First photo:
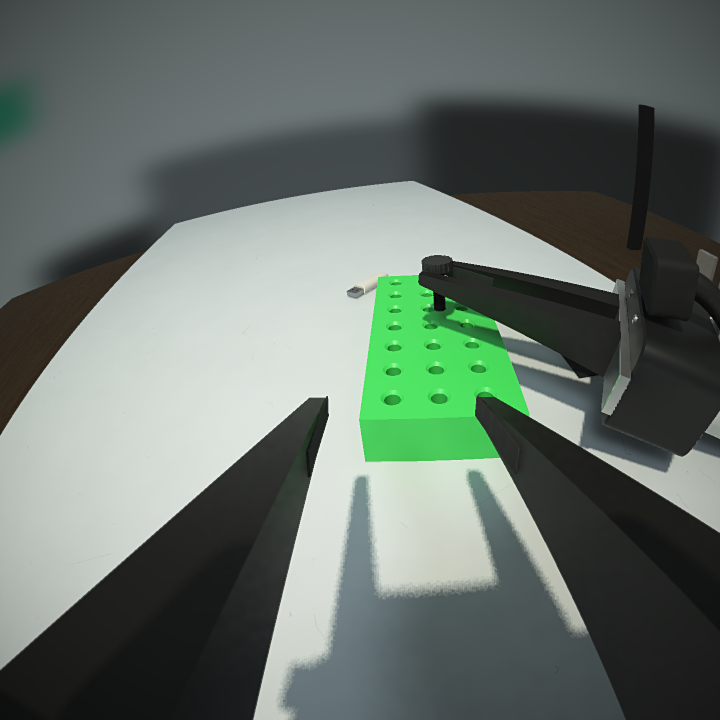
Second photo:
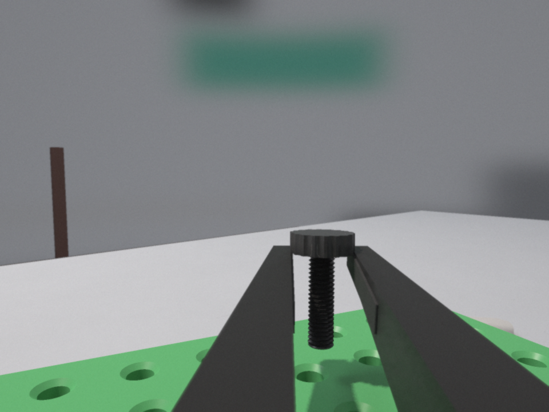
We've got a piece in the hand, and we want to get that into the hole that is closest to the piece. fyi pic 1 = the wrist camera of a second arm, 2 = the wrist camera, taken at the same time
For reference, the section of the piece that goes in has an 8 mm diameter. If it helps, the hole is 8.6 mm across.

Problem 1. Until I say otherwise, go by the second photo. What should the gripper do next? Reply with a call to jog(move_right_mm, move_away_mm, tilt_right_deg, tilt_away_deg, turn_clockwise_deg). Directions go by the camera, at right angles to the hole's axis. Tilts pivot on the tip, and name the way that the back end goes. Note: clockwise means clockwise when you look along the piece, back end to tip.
jog(-3.1, 5.0, 0, -3, 0)
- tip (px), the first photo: [439, 309]
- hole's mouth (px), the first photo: [431, 324]
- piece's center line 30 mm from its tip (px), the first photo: [437, 265]
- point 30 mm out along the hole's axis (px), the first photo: [430, 283]
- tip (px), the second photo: [320, 345]
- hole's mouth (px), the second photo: [310, 372]
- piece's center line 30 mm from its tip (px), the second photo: [322, 245]
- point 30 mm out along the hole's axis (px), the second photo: [310, 279]
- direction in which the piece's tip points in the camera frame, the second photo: [-0.01, 1.00, 0.04]
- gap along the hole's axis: 11.4 mm
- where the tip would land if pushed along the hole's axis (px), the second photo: [320, 381]
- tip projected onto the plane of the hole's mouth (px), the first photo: [439, 324]
